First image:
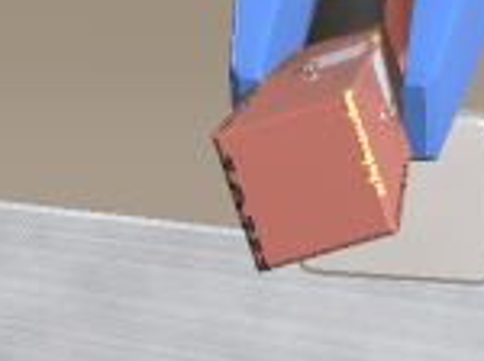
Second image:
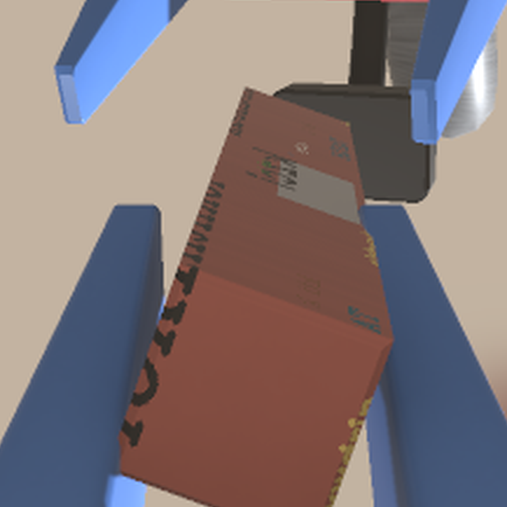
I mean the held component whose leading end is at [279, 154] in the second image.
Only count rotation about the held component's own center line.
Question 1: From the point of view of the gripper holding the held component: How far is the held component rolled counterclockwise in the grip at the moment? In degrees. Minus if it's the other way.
-19
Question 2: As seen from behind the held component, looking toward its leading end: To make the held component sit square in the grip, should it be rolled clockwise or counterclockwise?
counterclockwise
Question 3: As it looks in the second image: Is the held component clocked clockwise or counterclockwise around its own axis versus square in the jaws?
clockwise
